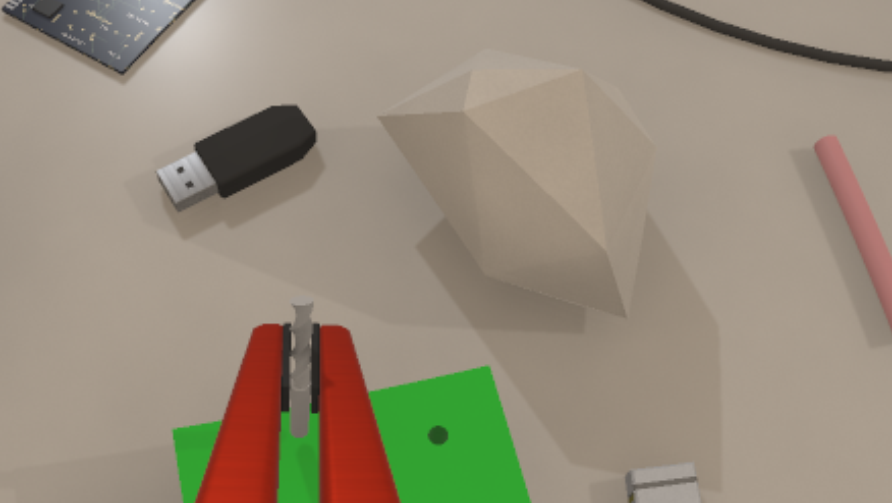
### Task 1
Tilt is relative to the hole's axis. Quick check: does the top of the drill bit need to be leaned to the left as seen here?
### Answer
Yes.
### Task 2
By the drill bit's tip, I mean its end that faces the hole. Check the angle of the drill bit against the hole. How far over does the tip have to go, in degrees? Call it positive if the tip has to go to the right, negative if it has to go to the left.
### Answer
+3°
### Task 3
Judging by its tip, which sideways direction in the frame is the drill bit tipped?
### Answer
Left
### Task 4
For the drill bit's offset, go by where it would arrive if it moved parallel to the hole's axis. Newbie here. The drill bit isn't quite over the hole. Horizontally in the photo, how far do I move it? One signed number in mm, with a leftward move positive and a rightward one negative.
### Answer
-27.7 mm
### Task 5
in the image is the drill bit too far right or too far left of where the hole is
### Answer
too far left
